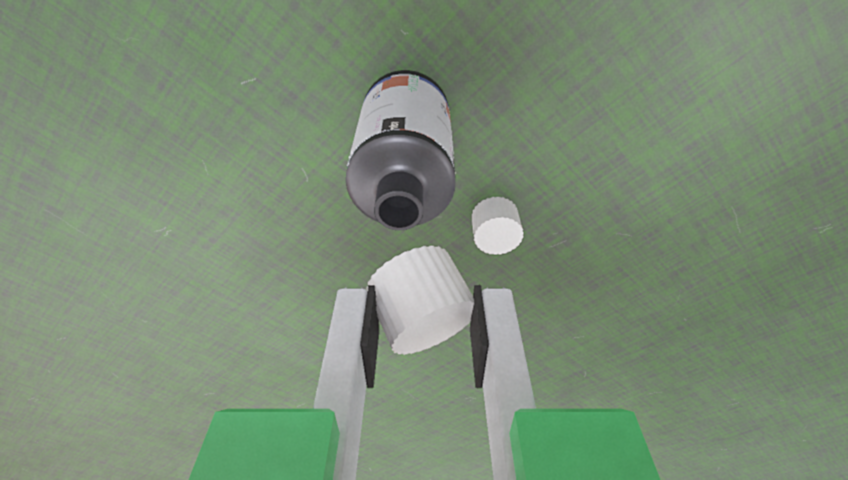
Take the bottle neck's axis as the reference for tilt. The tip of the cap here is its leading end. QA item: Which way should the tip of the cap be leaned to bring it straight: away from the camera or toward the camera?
The tip should be leaned 14° away from the camera.

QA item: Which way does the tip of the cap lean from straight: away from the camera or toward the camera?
The tip leans 14° toward the camera.

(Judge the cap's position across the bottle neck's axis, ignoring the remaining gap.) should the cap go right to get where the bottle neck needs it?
no

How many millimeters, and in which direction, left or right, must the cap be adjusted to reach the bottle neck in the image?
3.1 mm, left

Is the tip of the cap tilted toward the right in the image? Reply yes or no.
no
